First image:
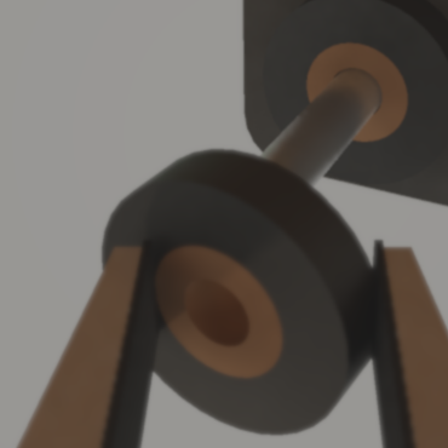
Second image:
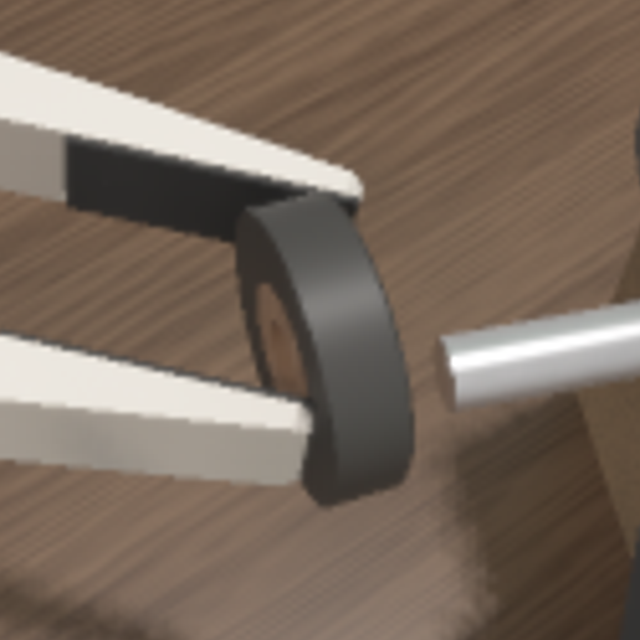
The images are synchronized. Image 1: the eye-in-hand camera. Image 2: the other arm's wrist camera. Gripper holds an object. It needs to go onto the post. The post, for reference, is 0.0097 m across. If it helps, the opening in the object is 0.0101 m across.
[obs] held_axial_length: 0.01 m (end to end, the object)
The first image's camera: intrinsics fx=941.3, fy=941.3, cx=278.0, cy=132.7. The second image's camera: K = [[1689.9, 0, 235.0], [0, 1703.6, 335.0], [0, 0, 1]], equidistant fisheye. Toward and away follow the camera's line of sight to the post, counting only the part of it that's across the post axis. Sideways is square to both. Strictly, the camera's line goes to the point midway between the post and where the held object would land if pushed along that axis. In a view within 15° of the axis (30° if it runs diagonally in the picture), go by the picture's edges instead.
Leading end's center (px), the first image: (258, 272)
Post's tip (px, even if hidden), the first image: (250, 212)
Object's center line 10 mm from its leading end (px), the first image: (216, 312)
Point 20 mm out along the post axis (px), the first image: (182, 289)
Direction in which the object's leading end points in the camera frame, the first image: [0.52, -0.41, 0.76]
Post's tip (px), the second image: (444, 375)
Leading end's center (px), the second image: (359, 339)
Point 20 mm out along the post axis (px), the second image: (290, 403)
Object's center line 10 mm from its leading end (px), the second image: (284, 360)
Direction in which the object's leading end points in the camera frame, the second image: [0.95, -0.26, 0.18]
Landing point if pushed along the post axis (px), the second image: (434, 325)
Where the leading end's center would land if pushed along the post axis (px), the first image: (287, 235)
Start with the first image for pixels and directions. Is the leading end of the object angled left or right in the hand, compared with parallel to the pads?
Right
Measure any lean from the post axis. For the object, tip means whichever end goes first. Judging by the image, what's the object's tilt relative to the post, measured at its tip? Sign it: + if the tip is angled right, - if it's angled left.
5°
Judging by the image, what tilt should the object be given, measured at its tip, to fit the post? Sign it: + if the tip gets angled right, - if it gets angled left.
-5°
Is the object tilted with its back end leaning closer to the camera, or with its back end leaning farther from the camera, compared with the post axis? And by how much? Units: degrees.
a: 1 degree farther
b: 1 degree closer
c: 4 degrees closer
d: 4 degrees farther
d
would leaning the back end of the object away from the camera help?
no
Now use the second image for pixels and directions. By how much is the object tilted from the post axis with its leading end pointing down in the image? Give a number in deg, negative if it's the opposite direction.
-6
